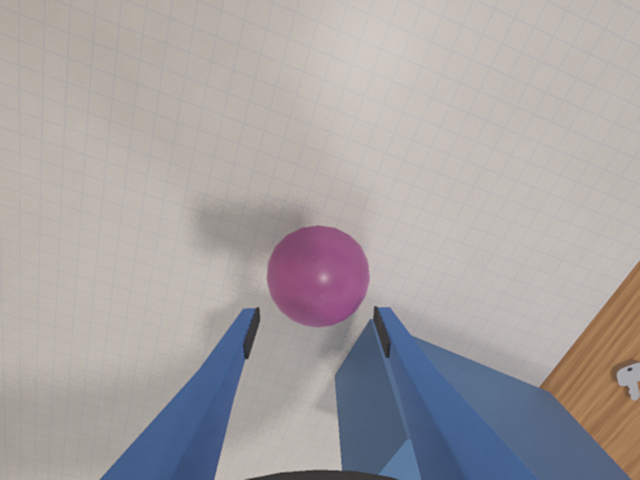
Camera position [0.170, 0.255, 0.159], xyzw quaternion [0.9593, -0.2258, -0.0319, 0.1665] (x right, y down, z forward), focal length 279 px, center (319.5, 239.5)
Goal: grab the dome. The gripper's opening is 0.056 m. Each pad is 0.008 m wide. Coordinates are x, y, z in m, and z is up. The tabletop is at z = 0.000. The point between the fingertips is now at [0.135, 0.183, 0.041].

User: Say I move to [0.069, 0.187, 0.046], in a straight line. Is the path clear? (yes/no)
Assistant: yes
